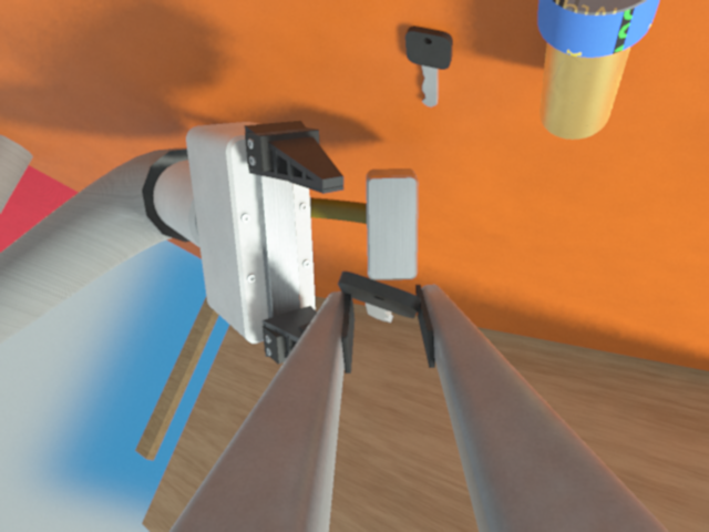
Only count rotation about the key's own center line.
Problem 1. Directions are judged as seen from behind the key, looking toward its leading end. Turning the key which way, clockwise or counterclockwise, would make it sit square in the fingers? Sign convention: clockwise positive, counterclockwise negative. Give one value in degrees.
-24
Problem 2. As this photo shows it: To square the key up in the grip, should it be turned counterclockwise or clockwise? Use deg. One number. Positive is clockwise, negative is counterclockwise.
-24
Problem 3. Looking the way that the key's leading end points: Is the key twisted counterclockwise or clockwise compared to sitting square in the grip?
Clockwise
